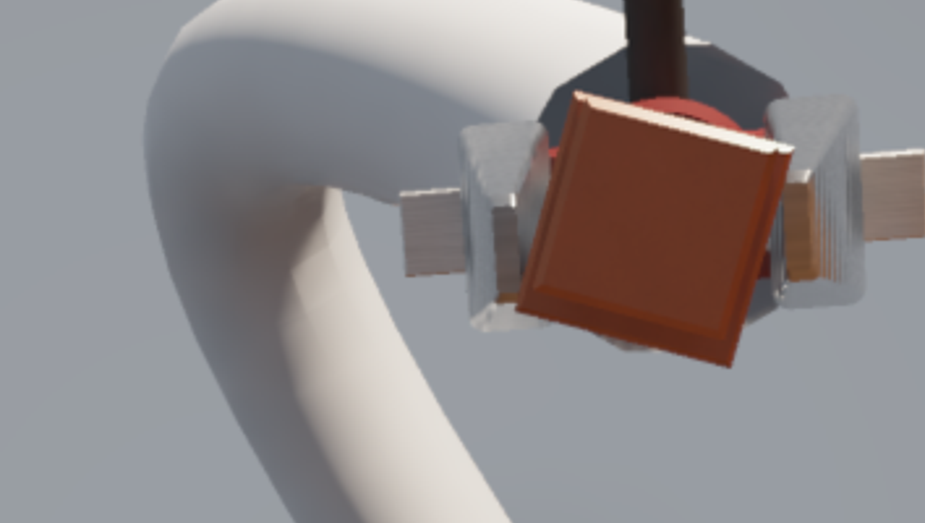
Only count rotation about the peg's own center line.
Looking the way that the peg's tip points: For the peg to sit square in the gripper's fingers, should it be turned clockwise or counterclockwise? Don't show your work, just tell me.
clockwise
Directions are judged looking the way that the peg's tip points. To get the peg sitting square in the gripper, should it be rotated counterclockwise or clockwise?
clockwise
